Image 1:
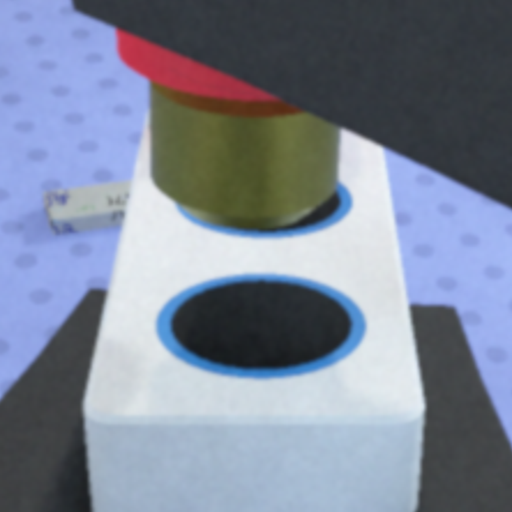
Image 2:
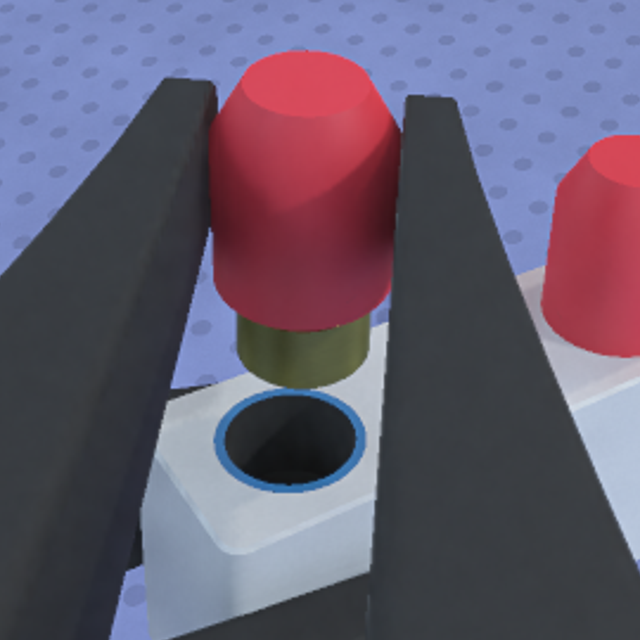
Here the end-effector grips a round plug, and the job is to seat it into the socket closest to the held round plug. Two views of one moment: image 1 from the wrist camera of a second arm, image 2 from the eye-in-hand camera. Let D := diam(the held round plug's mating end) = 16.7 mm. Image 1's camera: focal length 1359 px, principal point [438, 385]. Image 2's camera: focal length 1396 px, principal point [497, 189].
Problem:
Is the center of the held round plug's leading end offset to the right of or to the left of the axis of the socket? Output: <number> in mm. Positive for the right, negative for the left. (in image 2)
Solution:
1

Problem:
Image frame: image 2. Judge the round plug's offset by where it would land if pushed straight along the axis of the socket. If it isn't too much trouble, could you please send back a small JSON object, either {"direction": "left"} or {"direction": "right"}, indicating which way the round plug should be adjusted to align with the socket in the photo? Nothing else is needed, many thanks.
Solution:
{"direction": "left"}

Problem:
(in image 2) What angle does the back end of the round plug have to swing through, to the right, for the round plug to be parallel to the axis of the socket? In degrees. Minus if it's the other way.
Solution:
0

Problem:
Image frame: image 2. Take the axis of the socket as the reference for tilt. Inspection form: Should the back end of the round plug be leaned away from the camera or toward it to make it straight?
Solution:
The back end should be leaned 2° away from the camera.

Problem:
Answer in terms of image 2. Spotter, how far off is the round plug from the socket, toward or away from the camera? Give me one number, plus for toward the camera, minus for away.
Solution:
-3 mm
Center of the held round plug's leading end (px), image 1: [244, 199]
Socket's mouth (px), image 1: [261, 322]
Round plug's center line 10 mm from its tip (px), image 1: [246, 95]
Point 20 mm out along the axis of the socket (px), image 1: [260, 120]
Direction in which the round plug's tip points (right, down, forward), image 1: [-0.10, 0.83, 0.55]
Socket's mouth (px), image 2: [290, 438]
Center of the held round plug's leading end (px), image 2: [303, 357]
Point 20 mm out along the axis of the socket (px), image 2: [292, 316]
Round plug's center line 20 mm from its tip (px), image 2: [304, 231]
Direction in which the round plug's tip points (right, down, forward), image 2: [-0.09, 0.81, 0.57]
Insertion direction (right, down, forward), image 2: [-0.09, 0.84, 0.54]
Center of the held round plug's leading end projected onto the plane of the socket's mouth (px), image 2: [301, 424]
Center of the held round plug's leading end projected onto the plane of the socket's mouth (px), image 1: [246, 309]
